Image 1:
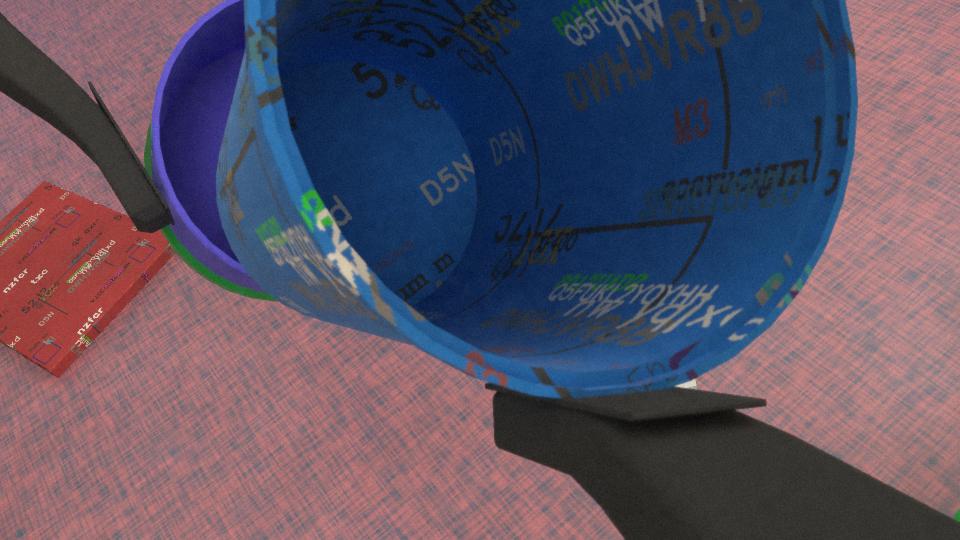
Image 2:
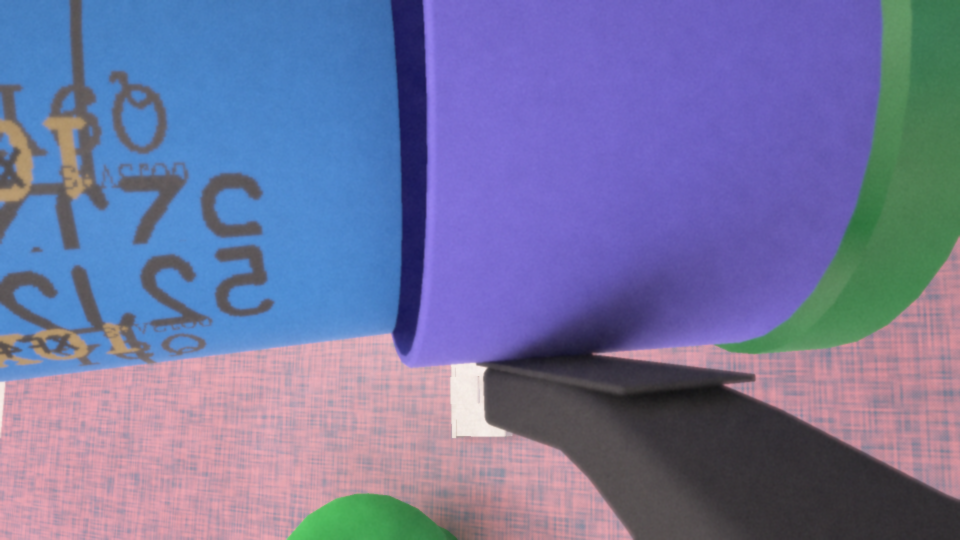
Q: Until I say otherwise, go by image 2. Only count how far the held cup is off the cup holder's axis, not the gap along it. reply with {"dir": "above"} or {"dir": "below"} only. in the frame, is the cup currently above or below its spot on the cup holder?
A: {"dir": "below"}

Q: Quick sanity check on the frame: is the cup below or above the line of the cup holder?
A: Below

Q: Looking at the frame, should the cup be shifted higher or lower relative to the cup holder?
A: Higher

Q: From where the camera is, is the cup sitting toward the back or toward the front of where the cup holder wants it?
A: back

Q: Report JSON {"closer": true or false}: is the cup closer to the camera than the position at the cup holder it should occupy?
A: {"closer": false}
